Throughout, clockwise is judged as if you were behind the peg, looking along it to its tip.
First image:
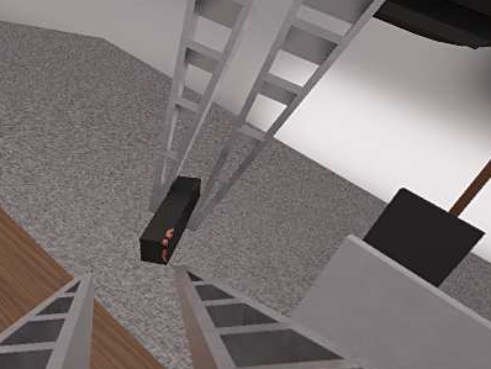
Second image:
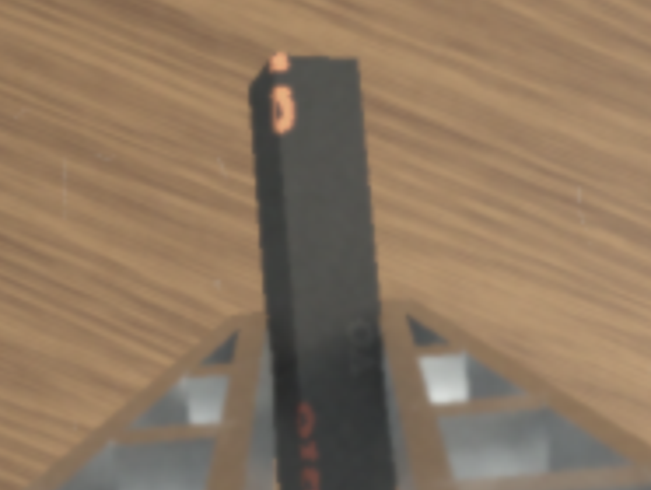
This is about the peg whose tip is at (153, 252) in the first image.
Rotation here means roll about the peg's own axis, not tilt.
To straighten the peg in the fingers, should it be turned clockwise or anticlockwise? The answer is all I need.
Anticlockwise
